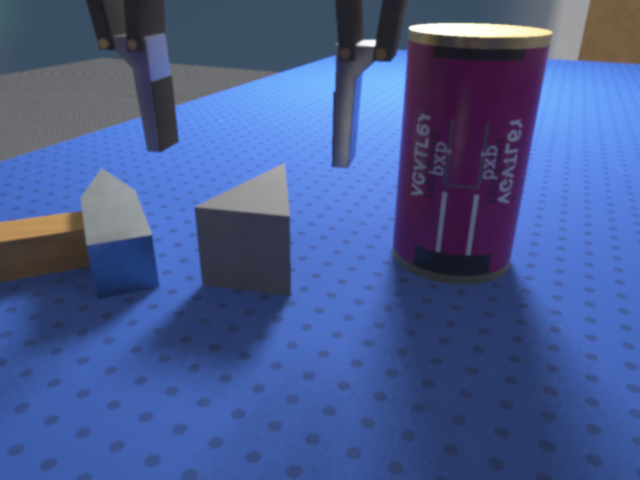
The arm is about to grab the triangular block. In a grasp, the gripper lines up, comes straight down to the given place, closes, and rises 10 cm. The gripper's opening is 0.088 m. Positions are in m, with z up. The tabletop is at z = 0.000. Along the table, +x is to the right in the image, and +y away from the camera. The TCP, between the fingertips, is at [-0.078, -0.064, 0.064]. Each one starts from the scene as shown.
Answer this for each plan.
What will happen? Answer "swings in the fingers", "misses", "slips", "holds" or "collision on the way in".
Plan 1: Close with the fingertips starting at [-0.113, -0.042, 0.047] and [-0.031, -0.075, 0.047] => misses
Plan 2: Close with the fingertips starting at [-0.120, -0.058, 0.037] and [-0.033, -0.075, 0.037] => holds
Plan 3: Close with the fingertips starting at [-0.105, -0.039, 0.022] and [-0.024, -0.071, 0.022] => collision on the way in
